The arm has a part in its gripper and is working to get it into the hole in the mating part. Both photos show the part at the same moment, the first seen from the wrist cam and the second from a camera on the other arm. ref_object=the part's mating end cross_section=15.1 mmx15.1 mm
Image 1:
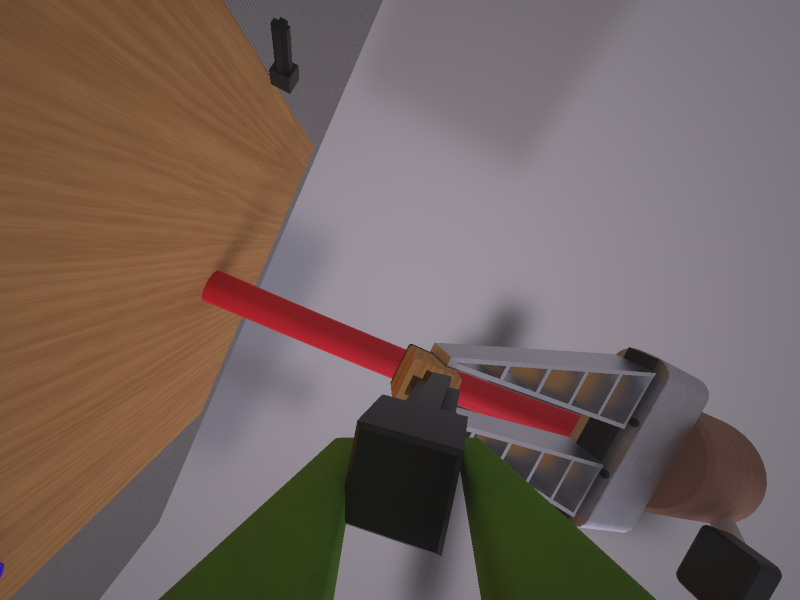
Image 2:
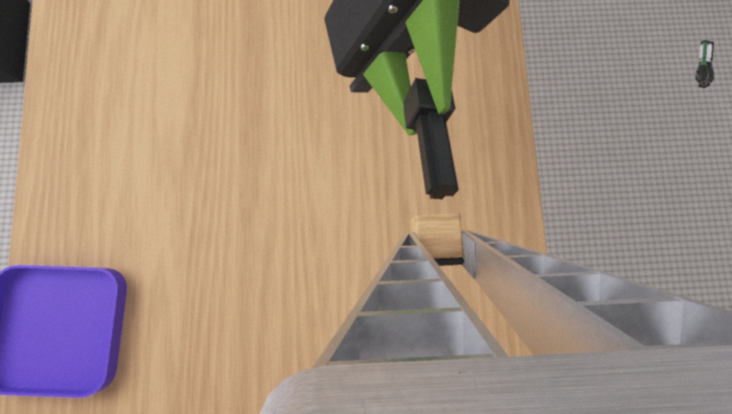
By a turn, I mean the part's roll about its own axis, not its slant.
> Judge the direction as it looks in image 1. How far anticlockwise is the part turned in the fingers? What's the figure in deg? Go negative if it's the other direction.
-11.3
